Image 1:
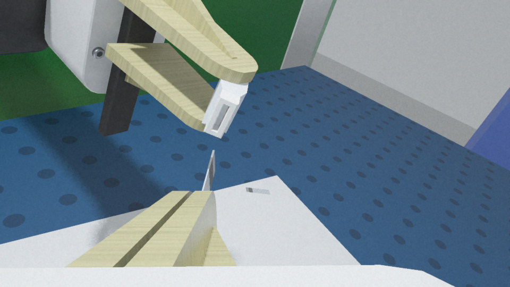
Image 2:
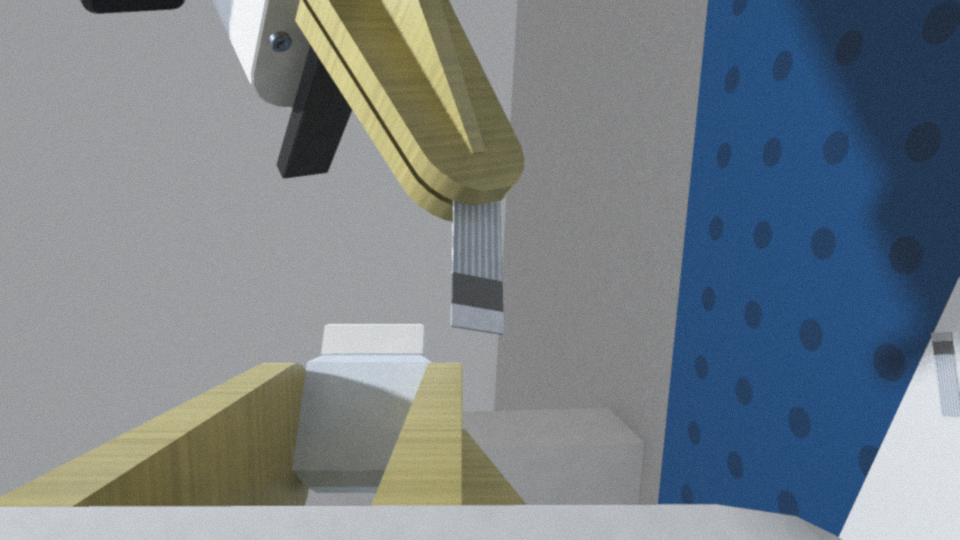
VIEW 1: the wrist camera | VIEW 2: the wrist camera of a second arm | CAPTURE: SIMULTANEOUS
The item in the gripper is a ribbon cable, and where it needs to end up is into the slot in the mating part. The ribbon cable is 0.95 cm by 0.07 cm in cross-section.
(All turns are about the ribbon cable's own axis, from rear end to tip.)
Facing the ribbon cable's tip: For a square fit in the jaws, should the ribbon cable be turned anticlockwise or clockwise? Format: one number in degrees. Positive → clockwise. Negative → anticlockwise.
3.2

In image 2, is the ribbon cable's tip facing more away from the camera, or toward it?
Toward
